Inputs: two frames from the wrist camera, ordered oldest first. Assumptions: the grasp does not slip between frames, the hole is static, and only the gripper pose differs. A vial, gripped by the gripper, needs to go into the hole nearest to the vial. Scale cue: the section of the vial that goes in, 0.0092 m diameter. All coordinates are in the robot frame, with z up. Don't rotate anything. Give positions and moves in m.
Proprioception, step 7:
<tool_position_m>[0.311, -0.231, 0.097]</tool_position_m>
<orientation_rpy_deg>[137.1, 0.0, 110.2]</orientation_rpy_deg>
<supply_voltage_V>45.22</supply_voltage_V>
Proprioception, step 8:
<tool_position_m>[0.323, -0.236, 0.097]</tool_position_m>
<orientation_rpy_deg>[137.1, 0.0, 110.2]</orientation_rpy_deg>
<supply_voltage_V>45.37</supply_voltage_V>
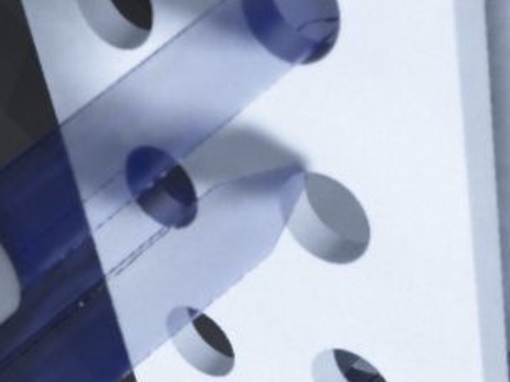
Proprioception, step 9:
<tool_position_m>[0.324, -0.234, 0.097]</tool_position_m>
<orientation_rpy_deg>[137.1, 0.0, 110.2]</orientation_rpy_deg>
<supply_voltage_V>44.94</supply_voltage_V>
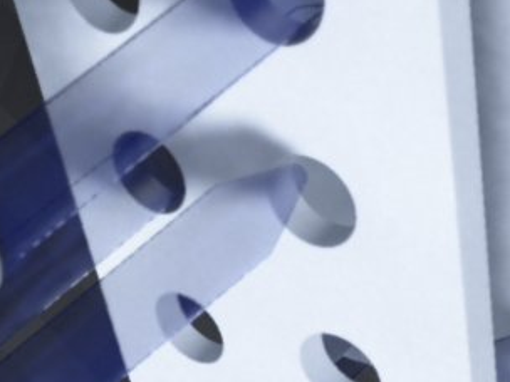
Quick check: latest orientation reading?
[137.1, 0.0, 110.2]

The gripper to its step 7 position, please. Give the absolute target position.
[0.311, -0.231, 0.097]

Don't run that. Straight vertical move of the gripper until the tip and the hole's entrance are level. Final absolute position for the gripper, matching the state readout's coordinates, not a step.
[0.324, -0.234, 0.095]

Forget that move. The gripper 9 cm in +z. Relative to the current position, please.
[0.000, 0.000, 0.090]
